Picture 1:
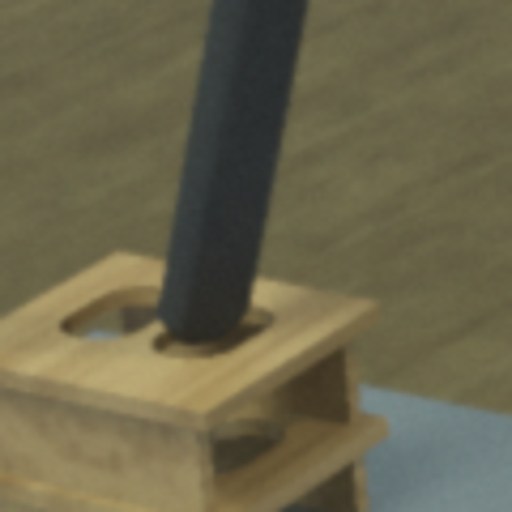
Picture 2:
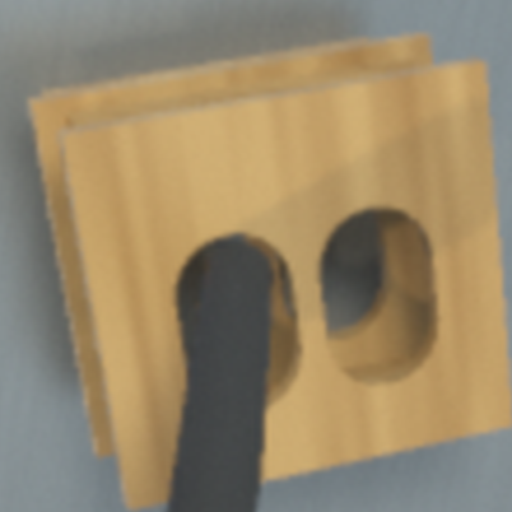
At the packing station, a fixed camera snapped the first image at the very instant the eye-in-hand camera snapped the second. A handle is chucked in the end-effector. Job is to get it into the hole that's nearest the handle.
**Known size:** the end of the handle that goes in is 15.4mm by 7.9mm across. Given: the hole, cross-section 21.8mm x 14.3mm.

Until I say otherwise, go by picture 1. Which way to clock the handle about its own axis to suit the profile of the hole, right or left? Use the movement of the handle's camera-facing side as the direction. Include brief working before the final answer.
Across its leading end, its midline runs from (174, 340) to (223, 328)
Matched to the hole, that would run from (180, 345) to (217, 323)
So it's rolled about 18° left
So: Right

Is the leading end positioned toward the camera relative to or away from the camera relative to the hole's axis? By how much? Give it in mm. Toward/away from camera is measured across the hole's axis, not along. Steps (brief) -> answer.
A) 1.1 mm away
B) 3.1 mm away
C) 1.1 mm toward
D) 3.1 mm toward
Picture 1: leading end at (199, 334), hole at (213, 331)
Picture 2: leading end at (234, 296), hole at (239, 325)
Let g be the gap along the axis, d the offset away from picture 1's camera, and s the offset to the right in picture 1
s ≈ -2.2 mm
In picture 1 it looks -0.3 mm out along the axis: 0.92 g + 0.39 d = -0.3
In picture 2 it looks -2.7 mm out along the axis: 0.37 g + 0.93 d + 0.08 s = -2.7
Solving: g = 1.0 mm, d = -3.1 mm
So: D

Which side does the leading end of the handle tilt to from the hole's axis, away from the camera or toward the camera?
Away

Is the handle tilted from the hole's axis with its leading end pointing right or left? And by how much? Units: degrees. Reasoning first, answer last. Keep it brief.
Leading end at (199, 334)
50 mm back along its center line: (252, 43)
If it were straight, that would be at (168, 19)
The difference has a component of 81.1 px right
At about 6.99 px/mm, that's 81.1 / 6.99 = 11.6 mm
Its back end leans asin(11.6 / 50) = 13° that way, so its leading end points left
So: Left, 13°

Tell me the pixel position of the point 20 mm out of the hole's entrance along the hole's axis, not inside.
(201, 208)

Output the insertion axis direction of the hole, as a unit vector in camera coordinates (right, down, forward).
[0.14, 0.91, 0.38]

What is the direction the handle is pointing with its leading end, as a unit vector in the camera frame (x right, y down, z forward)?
[-0.08, 0.83, 0.55]

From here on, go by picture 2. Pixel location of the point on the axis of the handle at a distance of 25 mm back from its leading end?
(226, 371)

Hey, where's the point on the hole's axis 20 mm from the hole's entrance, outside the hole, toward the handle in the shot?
(286, 376)

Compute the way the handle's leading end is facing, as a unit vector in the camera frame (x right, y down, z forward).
[-0.05, -0.50, 0.87]

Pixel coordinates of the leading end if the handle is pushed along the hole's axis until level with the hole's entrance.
(232, 294)

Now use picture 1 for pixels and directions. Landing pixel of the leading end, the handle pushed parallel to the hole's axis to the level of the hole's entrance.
(199, 340)

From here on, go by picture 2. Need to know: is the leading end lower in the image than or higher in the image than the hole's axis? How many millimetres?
Higher, 3.8 mm

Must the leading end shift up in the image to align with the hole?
No
